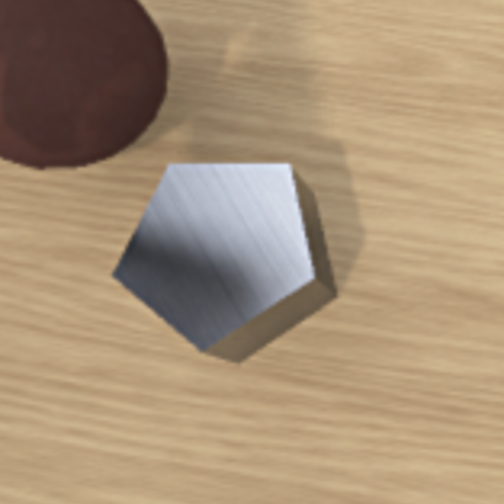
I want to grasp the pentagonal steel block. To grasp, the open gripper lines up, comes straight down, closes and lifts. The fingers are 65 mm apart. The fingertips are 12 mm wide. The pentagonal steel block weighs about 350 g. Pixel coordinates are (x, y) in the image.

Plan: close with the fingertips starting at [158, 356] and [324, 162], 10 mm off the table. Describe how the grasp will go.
It's held firmly, and lifts cleanly.
